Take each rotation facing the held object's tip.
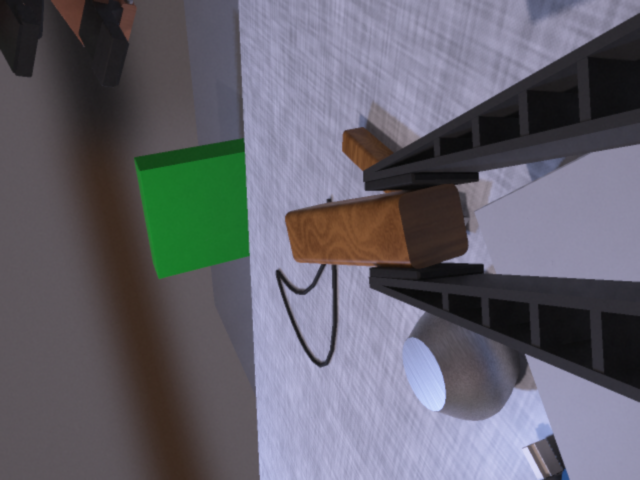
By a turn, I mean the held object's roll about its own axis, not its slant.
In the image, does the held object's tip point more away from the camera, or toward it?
Away
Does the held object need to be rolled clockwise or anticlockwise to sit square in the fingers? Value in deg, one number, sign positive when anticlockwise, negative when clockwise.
10.0
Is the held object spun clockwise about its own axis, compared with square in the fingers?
Yes
